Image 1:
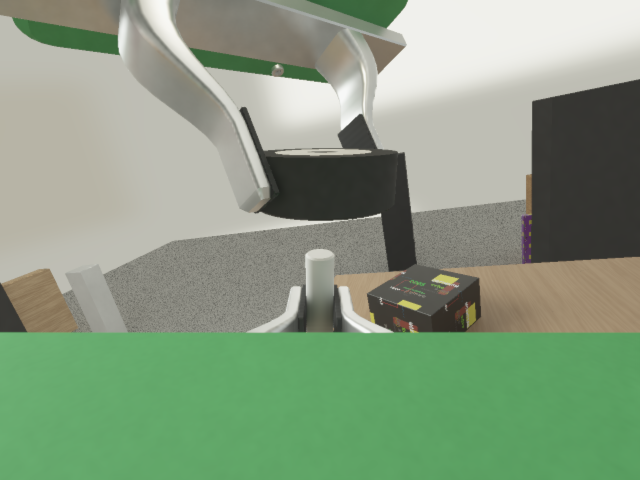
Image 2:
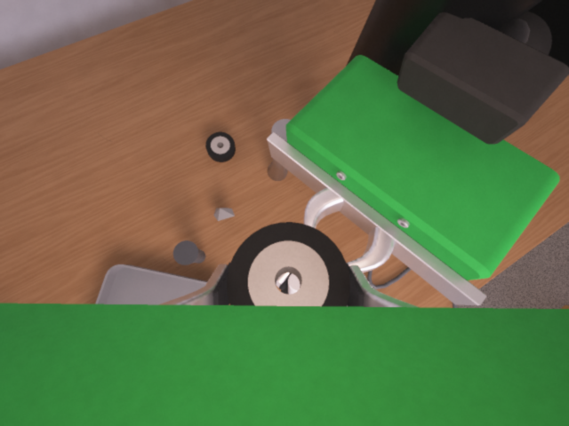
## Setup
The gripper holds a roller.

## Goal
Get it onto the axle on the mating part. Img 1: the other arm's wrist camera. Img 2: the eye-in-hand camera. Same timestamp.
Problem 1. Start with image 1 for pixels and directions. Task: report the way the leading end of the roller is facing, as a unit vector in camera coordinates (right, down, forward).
[0.01, 0.94, 0.33]
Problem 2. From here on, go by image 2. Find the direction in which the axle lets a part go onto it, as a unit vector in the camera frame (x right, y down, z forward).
[0.01, 0.36, 0.93]
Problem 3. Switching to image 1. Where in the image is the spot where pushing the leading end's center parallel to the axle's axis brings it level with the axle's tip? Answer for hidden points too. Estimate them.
(323,247)
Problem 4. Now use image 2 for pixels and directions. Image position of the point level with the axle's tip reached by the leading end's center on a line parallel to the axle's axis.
(287,288)
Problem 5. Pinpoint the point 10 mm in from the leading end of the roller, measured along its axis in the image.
(288,281)
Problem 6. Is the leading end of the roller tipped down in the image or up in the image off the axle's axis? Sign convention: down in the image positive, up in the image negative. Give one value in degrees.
-1
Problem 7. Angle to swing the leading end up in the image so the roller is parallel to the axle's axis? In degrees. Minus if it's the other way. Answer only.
-1
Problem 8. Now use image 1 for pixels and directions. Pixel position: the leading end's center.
(323,203)
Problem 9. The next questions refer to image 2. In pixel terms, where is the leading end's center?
(288,285)
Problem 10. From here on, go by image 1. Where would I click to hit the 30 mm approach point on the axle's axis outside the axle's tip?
(319,142)
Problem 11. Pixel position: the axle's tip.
(319,253)
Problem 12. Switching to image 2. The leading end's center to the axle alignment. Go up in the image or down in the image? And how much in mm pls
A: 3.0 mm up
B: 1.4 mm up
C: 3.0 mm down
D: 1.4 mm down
A
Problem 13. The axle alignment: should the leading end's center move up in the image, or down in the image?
Up
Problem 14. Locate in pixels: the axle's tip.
(297,281)
